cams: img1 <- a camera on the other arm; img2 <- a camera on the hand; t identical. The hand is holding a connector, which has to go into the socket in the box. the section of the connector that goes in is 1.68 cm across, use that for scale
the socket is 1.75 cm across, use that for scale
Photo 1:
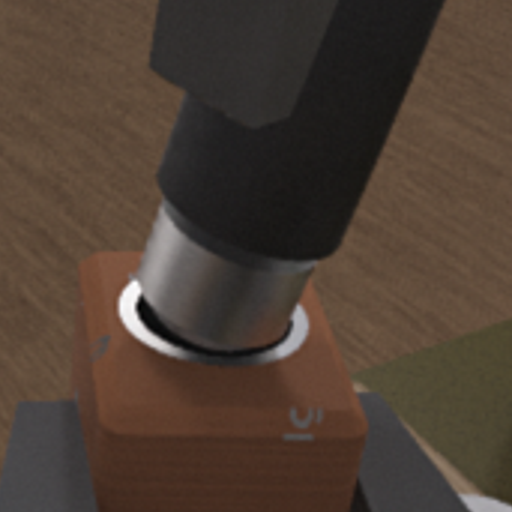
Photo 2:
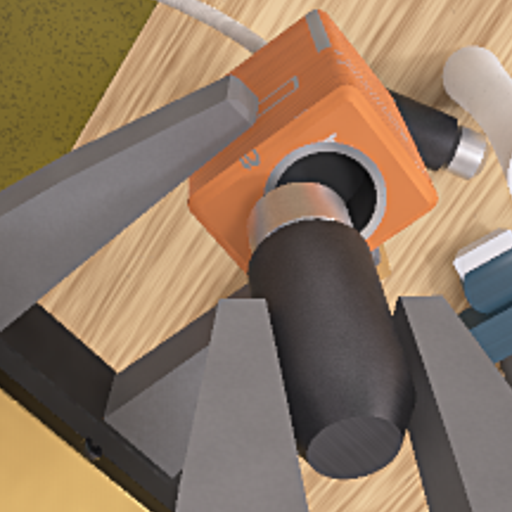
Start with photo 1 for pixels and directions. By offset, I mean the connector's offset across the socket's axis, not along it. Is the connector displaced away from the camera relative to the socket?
No
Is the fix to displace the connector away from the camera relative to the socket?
Yes
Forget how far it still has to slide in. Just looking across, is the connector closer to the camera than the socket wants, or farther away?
closer
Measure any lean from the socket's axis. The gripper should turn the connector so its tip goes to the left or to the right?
So the tip goes to the right.
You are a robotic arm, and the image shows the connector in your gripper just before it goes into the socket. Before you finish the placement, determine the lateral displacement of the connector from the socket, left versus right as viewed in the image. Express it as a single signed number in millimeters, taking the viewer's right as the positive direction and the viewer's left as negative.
-1.0 mm
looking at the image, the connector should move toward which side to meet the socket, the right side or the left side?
the right side
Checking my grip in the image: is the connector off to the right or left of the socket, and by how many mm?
Left, 1.0 mm
